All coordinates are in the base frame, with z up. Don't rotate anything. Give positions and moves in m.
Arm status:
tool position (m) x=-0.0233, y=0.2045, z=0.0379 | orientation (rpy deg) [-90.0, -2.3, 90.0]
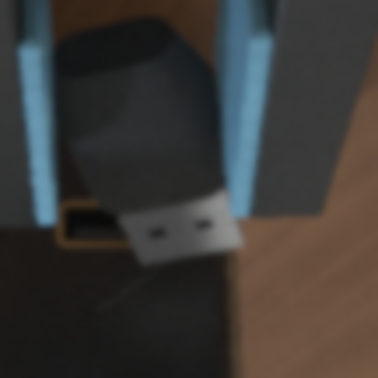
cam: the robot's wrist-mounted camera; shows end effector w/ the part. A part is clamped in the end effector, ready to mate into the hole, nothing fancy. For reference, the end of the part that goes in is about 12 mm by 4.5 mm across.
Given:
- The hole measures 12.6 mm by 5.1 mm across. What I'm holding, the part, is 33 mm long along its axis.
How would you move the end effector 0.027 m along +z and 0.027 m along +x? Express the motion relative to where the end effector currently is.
x=0.0270, y=0.0000, z=0.0270
